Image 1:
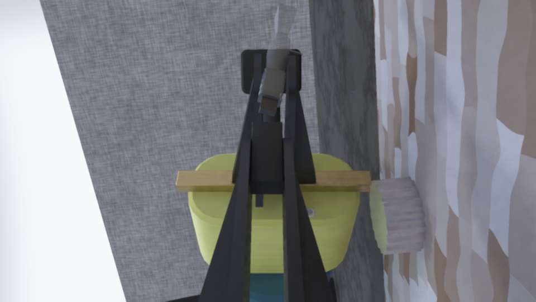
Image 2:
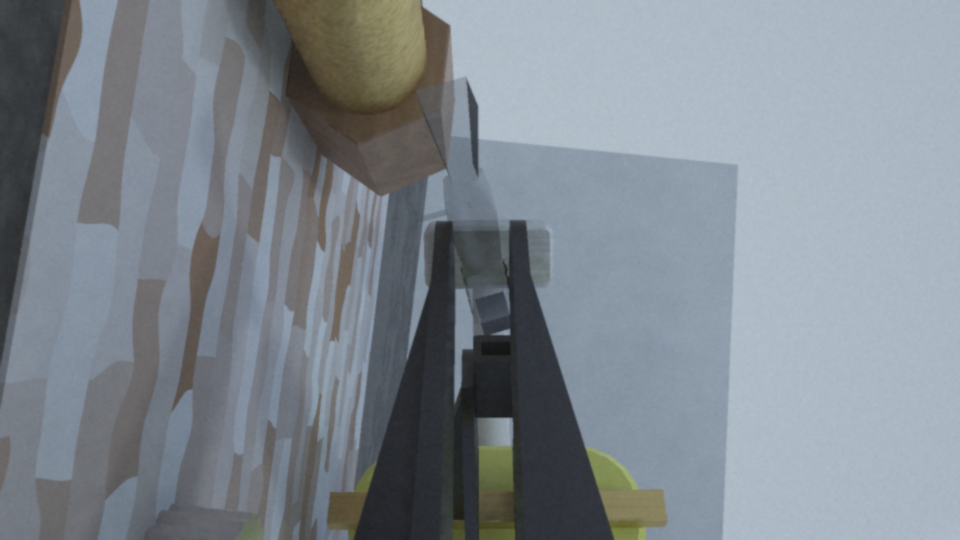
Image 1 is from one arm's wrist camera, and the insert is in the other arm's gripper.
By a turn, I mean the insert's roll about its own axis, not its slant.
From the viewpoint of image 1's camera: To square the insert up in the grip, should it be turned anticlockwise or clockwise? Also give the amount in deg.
anticlockwise, 14°
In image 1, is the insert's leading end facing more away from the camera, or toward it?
toward
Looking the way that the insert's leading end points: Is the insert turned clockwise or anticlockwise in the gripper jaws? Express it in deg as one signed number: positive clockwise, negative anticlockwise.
-14
